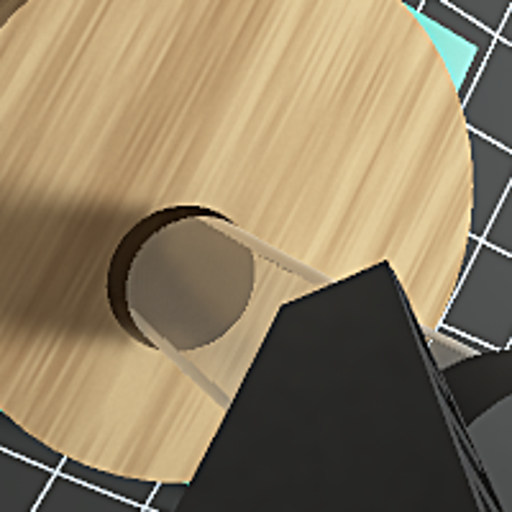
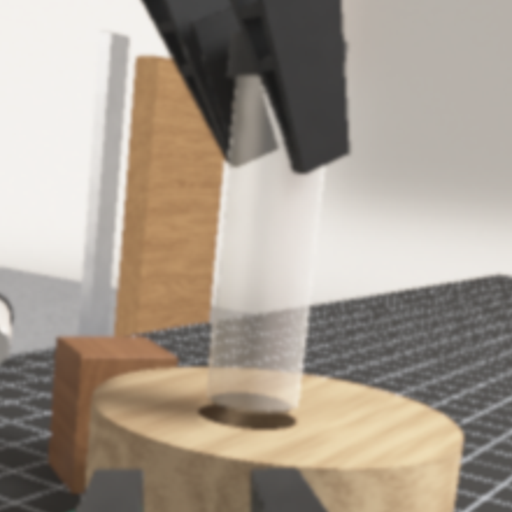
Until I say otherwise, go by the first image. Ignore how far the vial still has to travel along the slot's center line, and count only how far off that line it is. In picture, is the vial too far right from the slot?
Yes
